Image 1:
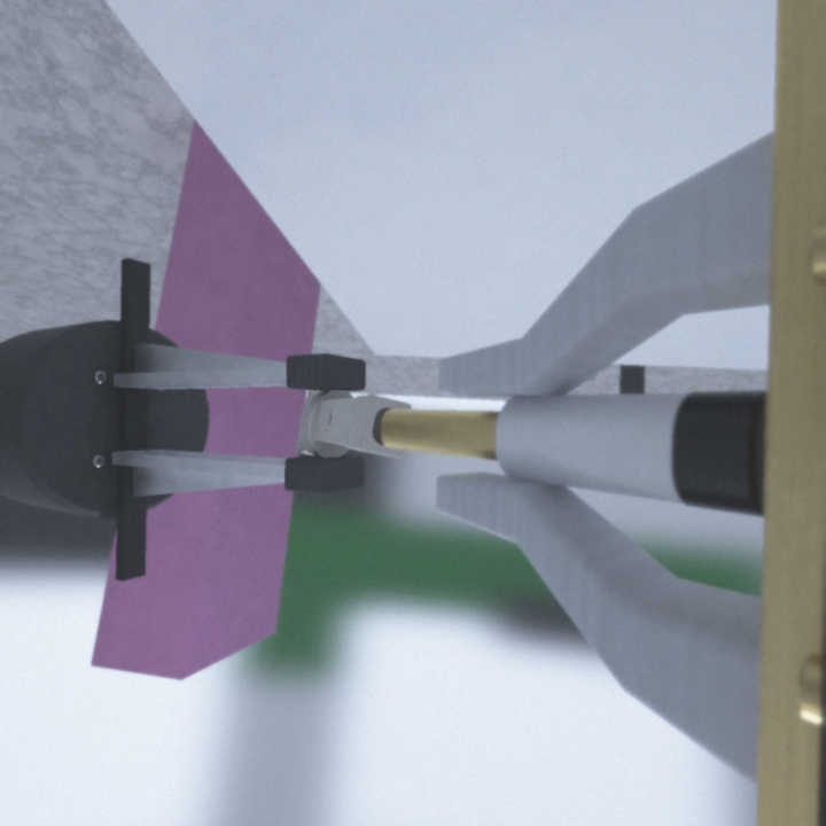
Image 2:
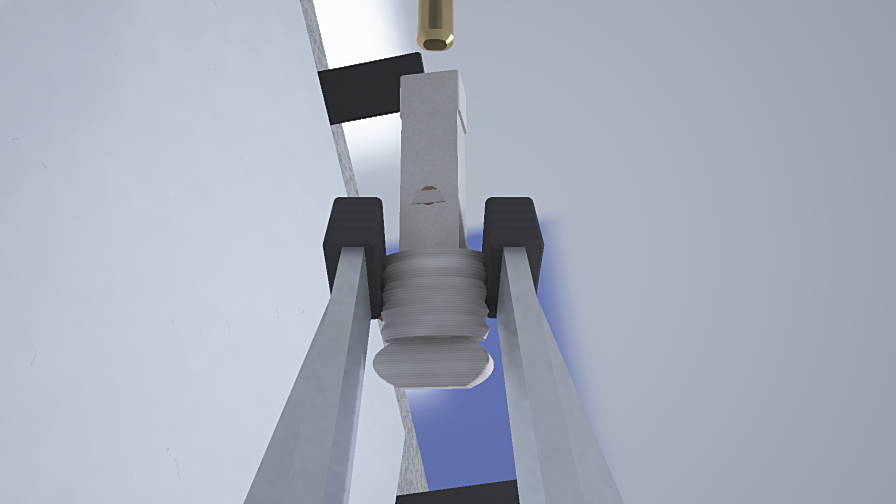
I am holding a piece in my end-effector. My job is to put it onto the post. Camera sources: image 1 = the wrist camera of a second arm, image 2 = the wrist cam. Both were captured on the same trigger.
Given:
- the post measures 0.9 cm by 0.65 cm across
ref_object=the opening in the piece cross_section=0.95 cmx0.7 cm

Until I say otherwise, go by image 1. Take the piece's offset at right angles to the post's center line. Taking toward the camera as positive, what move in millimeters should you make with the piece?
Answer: 5.2 mm
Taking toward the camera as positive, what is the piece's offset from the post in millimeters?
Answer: -5.2 mm
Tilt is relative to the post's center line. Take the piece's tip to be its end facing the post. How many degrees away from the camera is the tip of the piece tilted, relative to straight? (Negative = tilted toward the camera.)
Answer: -13°
